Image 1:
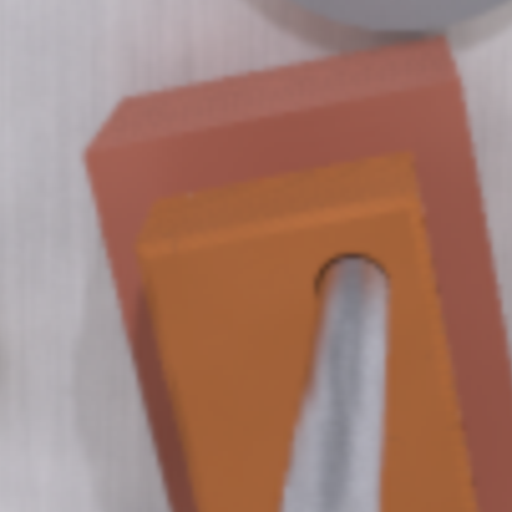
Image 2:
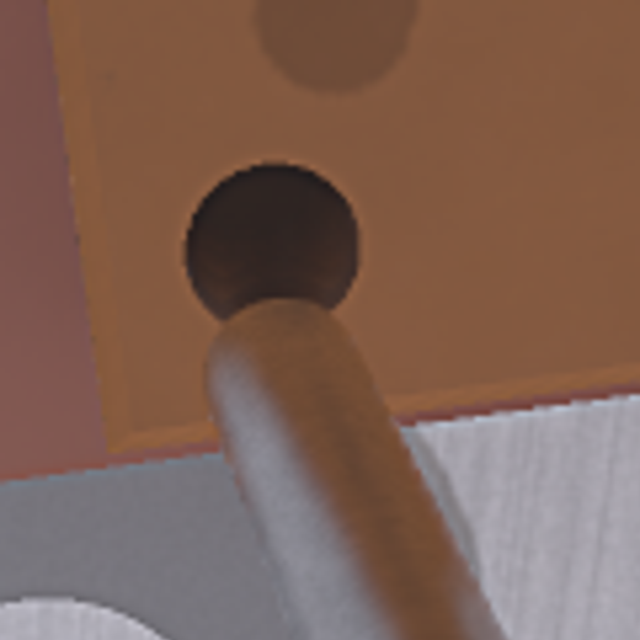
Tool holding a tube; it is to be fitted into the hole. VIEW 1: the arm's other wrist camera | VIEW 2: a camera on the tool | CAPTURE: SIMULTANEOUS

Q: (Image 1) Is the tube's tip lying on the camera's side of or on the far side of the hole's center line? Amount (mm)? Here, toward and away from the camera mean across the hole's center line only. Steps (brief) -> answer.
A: Image 1: leading end at (353, 292), hole at (352, 290)
Image 2: leading end at (281, 377), hole at (272, 250)
Let g be the gap along the axis, d the offset away from image 1's camera, and s the offset to the right in image 1
s ≈ 0.2 mm
In image 1 it looks 0.1 mm out along the axis: 0.29 g + 0.96 d = 0.1
In image 2 it looks 5.9 mm out along the axis: 0.26 g - 0.89 d - 0.36 s = 5.9
Solving: g = 11.5 mm, d = -3.4 mm
Answer: Camera's side, 3.4 mm
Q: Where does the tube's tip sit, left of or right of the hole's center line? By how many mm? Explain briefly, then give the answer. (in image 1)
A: Leading end at (353, 292), hole at (352, 290)
Gap along the axis ≈ 11.5 mm
Pushed straight in, it lands at (353, 263)
Its miss has a component of 1.9 px right
Scale that way ≈ 8.61 px/mm
Offset = 1.9 / 8.61 = 0.2 mm
Answer: Right, 0.2 mm
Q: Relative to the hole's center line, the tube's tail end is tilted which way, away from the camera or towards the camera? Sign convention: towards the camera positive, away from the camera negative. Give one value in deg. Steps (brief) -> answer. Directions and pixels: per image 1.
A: If it were straight, the tube would be seen about 17° from end-on
It's seen about 18° from end-on
Its tail end leans 18 - 17 = 1° away from the camera, so its leading end points towards the camera
Answer: -1
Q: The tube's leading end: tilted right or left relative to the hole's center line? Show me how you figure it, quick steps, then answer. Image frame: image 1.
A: Leading end at (353, 292)
50 mm back along its center line: (334, 476)
If it were straight, that would be at (354, 467)
The difference has a component of 19.8 px left
At about 12.11 px/mm, that's 19.8 / 12.11 = 1.6 mm
Its tail end leans asin(1.6 / 50) = 2° that way, so its leading end points right
Answer: Right
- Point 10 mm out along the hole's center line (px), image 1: (351, 316)
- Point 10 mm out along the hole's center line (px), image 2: (289, 302)
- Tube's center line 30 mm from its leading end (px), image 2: (365, 567)
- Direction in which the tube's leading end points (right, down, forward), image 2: [-0.06, -0.40, 0.92]
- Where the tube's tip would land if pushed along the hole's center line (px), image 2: (263, 314)
